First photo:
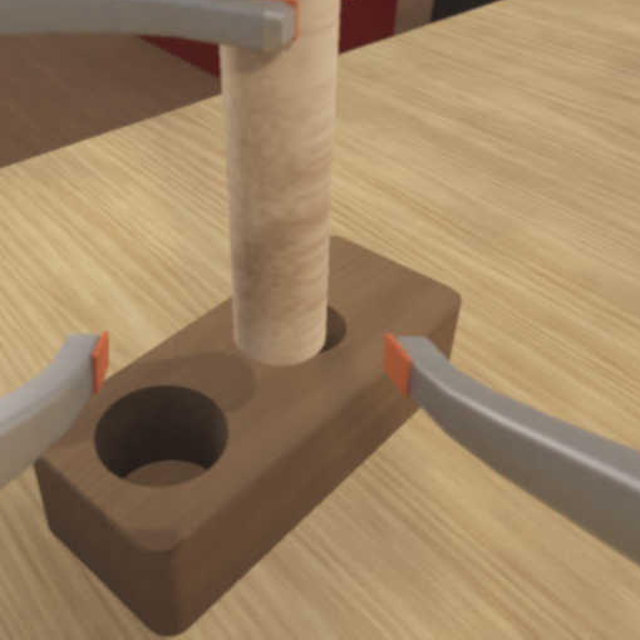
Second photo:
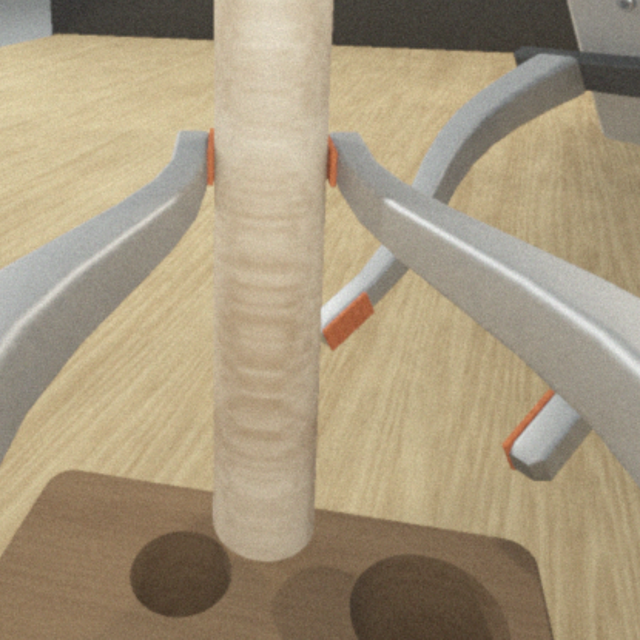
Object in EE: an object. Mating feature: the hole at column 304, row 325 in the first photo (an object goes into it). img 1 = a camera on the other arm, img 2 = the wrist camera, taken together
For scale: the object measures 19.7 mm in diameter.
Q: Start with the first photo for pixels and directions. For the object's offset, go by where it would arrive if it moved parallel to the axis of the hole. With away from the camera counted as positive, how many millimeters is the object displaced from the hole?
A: -15.4 mm
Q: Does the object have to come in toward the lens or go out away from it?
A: out
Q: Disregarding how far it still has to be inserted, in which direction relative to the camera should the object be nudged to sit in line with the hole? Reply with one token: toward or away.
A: away
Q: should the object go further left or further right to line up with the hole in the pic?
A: further right
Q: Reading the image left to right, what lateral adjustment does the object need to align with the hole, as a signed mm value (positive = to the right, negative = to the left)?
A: +5.5 mm
